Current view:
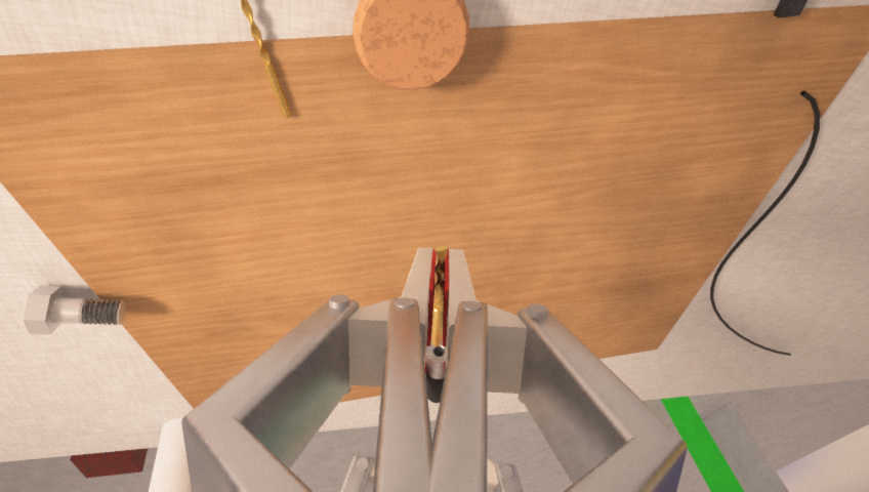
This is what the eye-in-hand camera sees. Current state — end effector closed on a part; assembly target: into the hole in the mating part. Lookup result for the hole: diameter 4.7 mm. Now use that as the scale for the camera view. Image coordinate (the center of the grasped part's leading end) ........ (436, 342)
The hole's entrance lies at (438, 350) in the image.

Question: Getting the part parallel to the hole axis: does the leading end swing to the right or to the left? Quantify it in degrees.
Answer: 0 deg

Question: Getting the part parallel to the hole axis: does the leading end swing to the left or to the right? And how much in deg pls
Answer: 0 deg

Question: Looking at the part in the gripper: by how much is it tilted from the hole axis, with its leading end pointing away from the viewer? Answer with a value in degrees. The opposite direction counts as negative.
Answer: 0
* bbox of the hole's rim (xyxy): [433, 345, 444, 356]
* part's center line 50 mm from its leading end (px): (440, 269)
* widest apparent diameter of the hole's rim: 11 px
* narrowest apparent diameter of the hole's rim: 10 px
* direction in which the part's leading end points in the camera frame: [-0.02, 0.64, 0.77]
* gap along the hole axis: 7 mm
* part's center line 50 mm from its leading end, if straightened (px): (440, 269)
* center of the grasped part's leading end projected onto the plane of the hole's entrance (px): (436, 350)
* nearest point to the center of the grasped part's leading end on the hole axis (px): (439, 342)
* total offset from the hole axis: 1 mm
